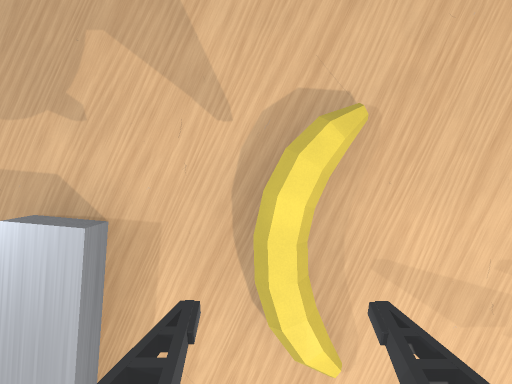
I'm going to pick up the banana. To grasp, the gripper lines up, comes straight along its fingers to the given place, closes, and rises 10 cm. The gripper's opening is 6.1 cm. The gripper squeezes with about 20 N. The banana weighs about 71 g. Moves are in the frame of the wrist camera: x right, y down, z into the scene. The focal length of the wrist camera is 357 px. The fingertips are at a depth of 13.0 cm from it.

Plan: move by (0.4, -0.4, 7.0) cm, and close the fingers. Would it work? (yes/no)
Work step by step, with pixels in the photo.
Open fingertips: (227, 260) and (336, 260)
Their height above the table: 0.9 cm
Way in: clear.
The fingers overlap it by 1.9 cm from their tips.
Width at the pads: 2.9 cm
Once gripped, the pads press on it head-on.
Weight: about 71 g
Center of mass: (297, 240)
The pads can hold that.
Answer: yes

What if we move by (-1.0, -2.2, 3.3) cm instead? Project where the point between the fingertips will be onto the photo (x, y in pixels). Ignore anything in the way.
(255, 234)

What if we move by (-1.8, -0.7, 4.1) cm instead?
(240, 264)

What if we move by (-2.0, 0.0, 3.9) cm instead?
(235, 280)

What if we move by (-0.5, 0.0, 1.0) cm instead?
(270, 299)

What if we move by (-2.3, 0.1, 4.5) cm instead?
(229, 279)

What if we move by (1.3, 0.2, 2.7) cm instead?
(307, 291)

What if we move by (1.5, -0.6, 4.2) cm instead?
(308, 267)
